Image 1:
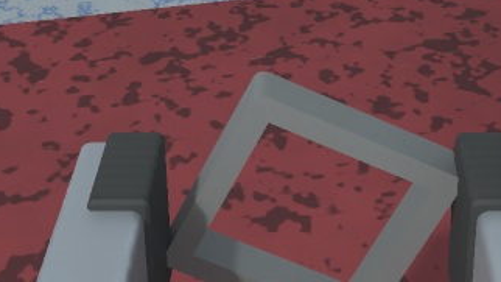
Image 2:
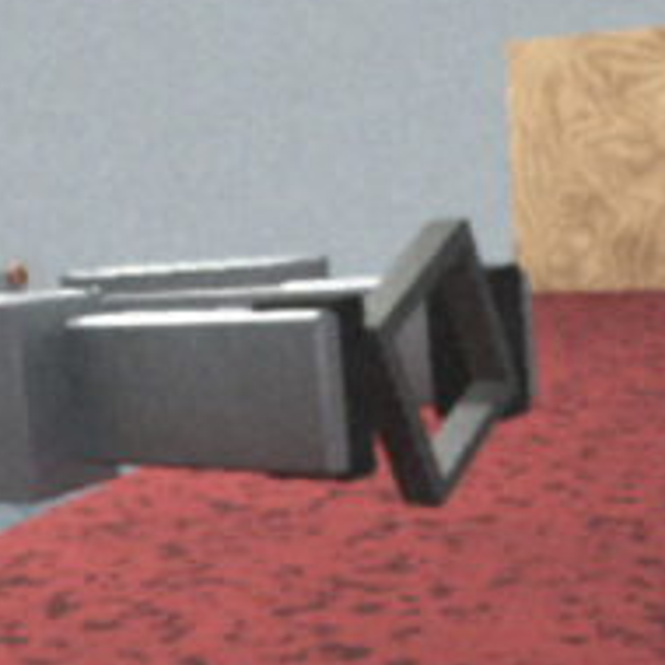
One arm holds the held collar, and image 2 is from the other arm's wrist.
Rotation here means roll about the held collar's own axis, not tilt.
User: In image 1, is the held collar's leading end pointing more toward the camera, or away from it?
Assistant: Away

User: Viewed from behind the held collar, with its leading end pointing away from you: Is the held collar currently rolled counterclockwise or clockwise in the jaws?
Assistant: Clockwise
